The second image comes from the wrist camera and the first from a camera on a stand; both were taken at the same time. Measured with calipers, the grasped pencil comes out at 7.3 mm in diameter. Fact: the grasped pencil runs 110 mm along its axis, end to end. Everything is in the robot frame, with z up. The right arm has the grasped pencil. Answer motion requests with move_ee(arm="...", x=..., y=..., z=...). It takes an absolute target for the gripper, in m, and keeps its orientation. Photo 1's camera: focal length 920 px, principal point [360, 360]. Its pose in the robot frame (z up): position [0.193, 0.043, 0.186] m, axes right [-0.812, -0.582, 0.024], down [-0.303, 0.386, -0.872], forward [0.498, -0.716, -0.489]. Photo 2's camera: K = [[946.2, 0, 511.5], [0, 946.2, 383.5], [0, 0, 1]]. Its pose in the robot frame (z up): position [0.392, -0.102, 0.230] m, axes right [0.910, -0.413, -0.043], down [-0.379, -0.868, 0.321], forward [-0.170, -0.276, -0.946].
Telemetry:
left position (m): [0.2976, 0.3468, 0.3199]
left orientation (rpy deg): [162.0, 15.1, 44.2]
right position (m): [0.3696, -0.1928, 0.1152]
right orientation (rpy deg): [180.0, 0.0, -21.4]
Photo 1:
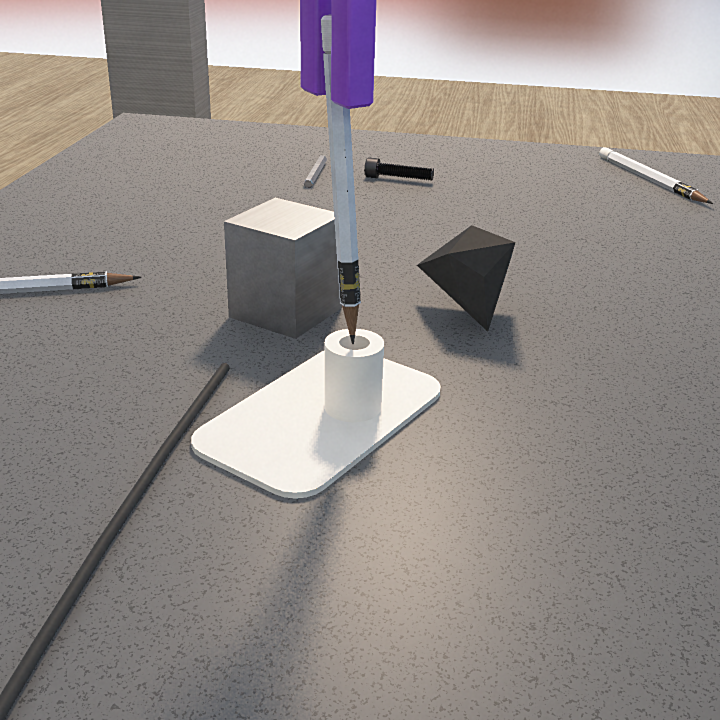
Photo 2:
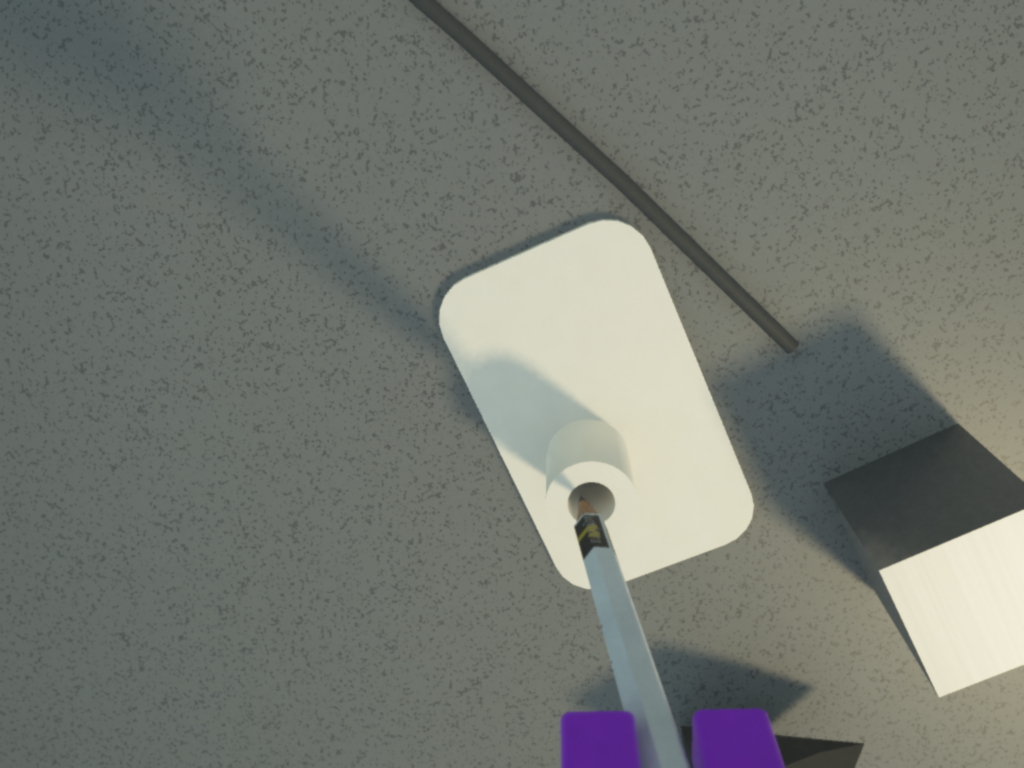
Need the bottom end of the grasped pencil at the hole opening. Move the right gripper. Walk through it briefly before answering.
Now at [0.3696, -0.1928, 0.1152]
Move by [0.0014, -0.0028, -0.0011]
x: 0.3696 + 0.0014 = 0.3710
y: -0.1928 - 0.0028 = -0.1956
z: 0.1152 - 0.0011 = 0.1141
Answer: move_ee(arm="right", x=0.3710, y=-0.1956, z=0.1141)
